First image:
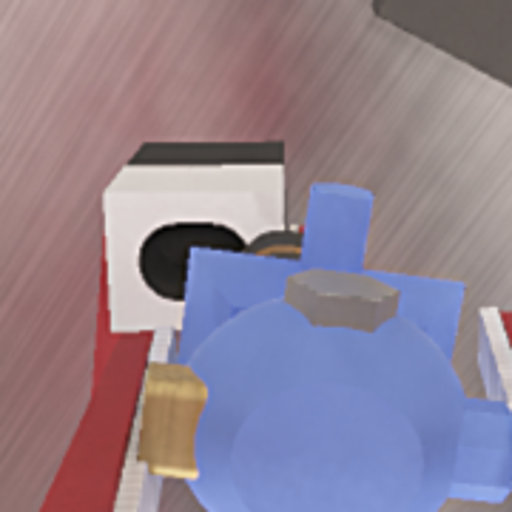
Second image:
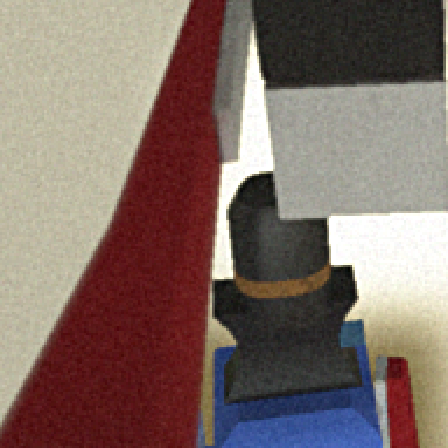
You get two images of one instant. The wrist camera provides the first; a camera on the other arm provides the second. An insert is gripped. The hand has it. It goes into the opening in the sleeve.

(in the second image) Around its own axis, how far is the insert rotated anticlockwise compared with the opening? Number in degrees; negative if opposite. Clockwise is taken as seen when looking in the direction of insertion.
-9
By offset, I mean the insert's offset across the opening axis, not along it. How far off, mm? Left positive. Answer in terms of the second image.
12.0 mm
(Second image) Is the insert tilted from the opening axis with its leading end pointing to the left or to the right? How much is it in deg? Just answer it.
right, 2°
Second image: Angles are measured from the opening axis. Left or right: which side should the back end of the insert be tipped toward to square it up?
Right
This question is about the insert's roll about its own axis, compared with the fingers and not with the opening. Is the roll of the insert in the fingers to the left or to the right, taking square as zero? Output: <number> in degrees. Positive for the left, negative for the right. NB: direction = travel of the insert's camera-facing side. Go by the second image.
-11
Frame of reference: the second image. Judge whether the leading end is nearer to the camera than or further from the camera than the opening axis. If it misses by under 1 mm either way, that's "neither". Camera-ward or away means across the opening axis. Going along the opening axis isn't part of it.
further
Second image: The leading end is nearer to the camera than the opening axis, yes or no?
no
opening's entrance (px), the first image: (195, 262)
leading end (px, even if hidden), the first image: (295, 265)
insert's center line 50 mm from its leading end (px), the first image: (318, 409)
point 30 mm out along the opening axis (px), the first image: (171, 334)
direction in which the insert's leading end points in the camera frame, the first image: [-0.07, -0.30, 0.95]
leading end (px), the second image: (275, 187)
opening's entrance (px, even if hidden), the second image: (366, 170)
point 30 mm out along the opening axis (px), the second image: (380, 334)
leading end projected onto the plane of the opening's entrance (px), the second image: (273, 173)
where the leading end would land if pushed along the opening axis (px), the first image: (295, 260)
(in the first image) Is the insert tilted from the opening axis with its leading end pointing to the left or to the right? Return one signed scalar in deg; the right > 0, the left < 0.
-2
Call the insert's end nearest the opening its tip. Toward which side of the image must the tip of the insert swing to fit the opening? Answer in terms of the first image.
Right
